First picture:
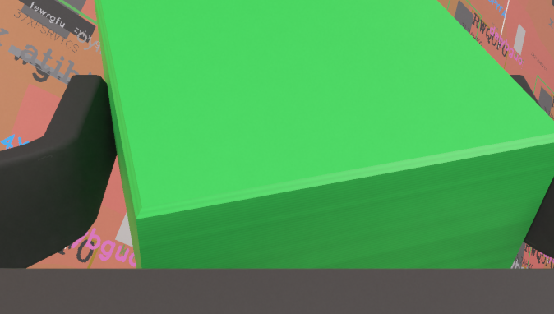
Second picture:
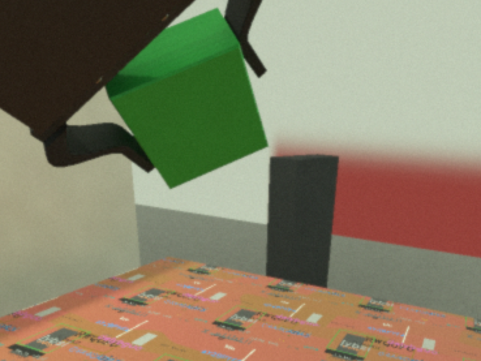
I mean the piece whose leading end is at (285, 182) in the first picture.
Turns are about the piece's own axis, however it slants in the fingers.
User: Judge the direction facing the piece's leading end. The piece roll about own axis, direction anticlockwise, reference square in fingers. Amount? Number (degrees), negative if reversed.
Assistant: -17
